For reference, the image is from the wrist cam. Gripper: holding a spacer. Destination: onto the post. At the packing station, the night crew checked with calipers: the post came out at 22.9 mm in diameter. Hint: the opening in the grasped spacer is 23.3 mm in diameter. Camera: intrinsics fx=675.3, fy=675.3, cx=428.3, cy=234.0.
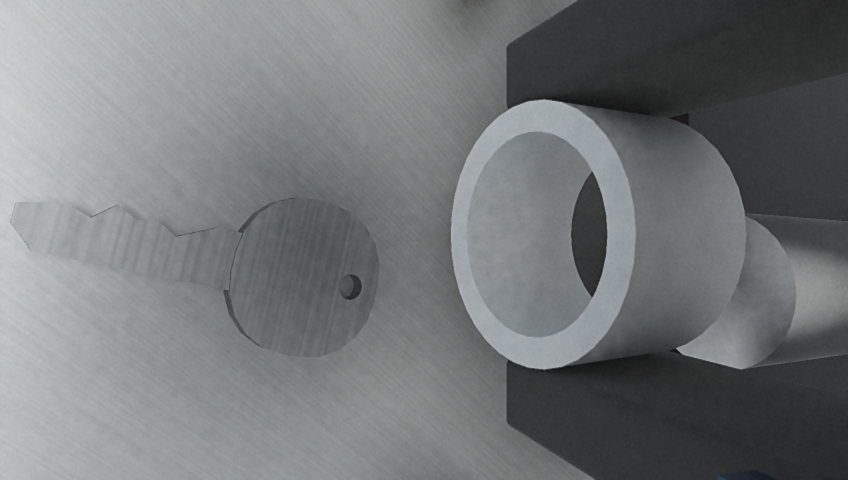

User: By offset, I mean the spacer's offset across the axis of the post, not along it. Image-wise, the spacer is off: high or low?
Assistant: High
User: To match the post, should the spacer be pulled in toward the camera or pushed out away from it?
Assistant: Pushed out
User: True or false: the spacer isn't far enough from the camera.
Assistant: True
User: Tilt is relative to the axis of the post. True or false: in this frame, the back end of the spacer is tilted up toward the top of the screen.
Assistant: False
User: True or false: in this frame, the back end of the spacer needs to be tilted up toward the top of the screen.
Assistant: True
